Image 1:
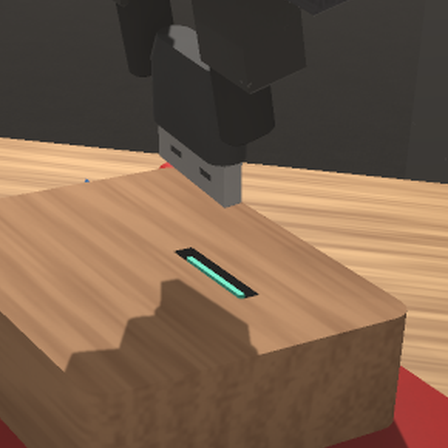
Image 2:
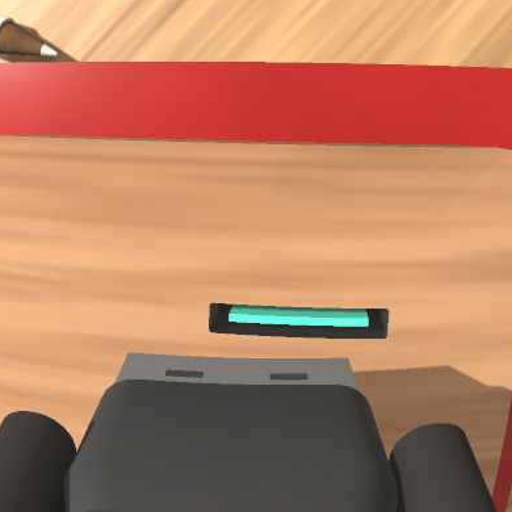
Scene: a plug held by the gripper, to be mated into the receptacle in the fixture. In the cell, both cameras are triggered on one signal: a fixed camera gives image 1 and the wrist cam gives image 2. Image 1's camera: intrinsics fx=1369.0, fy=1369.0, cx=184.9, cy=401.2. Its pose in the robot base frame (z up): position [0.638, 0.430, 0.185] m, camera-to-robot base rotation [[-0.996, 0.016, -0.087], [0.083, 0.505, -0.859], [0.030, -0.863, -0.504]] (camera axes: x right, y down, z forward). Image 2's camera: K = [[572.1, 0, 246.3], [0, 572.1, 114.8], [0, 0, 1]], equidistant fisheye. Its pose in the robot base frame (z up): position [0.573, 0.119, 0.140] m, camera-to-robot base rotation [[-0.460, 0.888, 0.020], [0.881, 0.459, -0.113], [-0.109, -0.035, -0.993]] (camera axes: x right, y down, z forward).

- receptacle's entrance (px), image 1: (215, 272)
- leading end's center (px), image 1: (199, 179)
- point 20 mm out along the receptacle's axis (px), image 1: (218, 194)
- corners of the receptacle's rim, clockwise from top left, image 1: (172, 251), (192, 247), (260, 294), (240, 299)
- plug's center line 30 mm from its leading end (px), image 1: (197, 60)
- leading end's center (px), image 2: (237, 372)
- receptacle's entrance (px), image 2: (298, 322)
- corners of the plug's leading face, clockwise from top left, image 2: (127, 351), (348, 356), (345, 386), (129, 380)
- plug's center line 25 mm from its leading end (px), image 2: (230, 494)
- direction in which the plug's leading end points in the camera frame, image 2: [0.01, -0.08, 1.00]
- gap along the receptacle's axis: 21.1 mm
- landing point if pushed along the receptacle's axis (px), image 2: (253, 323)
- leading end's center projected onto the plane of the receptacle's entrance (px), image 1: (196, 260)
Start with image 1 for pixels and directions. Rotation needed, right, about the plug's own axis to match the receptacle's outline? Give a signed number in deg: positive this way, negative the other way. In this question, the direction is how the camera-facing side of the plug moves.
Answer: 0
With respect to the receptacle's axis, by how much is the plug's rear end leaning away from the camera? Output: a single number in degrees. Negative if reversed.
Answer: -8
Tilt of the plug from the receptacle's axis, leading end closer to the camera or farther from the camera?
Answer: farther
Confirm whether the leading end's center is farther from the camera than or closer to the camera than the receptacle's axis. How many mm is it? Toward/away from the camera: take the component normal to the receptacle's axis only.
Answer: farther, 6.2 mm
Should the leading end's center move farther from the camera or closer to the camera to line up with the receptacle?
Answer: closer
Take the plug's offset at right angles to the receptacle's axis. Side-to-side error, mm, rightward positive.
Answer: -4.6 mm
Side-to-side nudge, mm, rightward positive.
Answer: 4.6 mm
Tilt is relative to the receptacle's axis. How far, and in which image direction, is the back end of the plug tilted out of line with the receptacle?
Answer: 3° to the left
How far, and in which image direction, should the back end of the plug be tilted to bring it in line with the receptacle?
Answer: 3° to the right
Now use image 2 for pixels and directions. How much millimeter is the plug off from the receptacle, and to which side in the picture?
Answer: 7.5 mm to the left
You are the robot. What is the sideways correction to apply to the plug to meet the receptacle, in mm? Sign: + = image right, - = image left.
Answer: +7.5 mm
